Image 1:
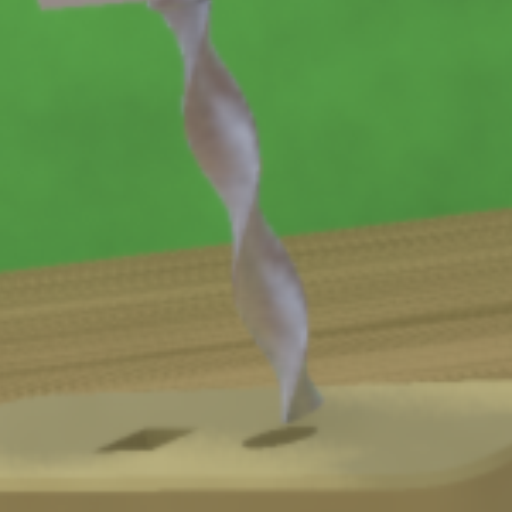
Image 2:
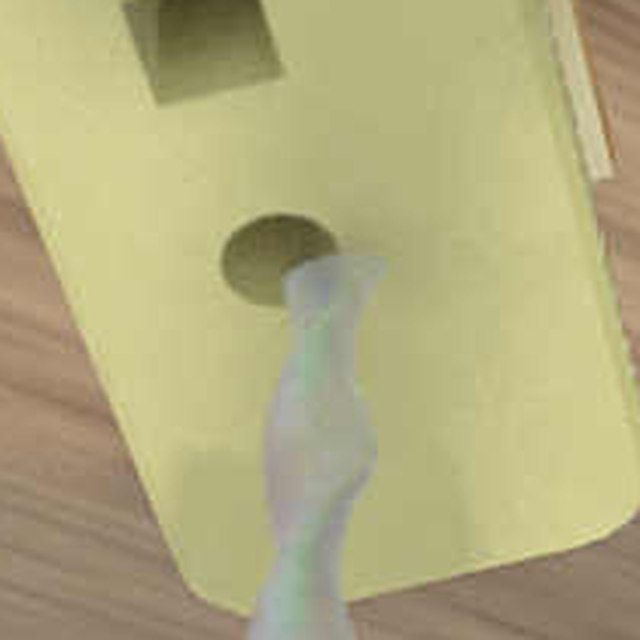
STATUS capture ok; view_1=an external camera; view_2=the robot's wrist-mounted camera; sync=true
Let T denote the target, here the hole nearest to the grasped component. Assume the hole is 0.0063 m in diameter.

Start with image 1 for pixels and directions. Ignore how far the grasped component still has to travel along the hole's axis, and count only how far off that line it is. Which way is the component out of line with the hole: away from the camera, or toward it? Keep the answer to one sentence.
It is out of line away from the camera.
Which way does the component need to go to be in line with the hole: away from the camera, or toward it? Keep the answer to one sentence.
It needs to go toward the camera.
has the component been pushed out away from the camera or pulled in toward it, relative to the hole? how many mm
pushed out away from the camera, 1.7 mm
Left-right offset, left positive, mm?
-2.3 mm
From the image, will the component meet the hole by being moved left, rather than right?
Yes
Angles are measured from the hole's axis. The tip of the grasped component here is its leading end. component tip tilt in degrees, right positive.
4
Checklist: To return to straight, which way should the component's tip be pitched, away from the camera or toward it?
The tip should be pitched 4° toward the camera.
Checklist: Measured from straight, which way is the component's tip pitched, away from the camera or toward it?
The tip is pitched 4° away from the camera.
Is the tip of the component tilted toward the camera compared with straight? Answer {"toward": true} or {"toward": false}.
{"toward": false}
